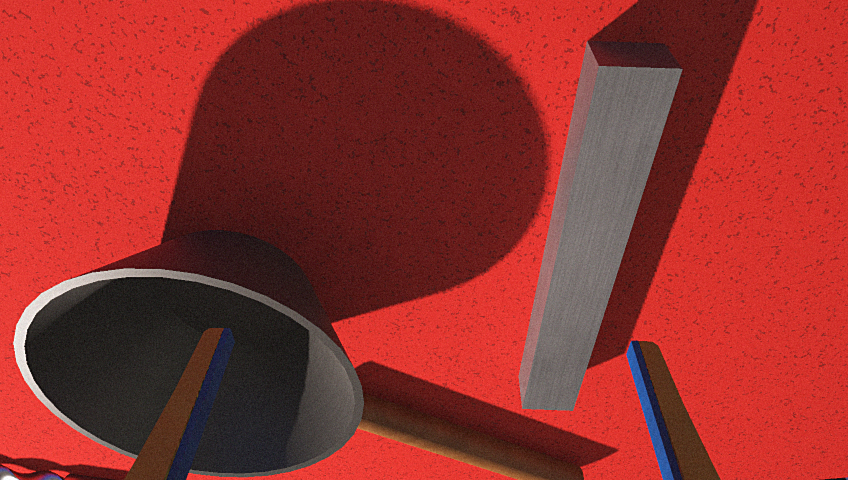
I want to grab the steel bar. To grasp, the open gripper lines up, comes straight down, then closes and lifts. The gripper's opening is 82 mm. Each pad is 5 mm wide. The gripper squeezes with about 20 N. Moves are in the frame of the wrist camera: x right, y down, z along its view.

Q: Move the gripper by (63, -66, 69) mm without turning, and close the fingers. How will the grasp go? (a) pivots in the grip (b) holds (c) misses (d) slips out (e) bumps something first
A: a

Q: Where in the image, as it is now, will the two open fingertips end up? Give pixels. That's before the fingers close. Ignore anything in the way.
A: (496, 97) and (751, 103)

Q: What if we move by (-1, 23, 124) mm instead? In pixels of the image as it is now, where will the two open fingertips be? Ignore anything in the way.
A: (327, 340) and (523, 347)

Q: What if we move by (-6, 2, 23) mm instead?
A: (240, 329) and (573, 339)

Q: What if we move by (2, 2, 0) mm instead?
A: (243, 345) and (637, 357)

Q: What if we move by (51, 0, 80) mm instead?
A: (456, 297) and (696, 304)
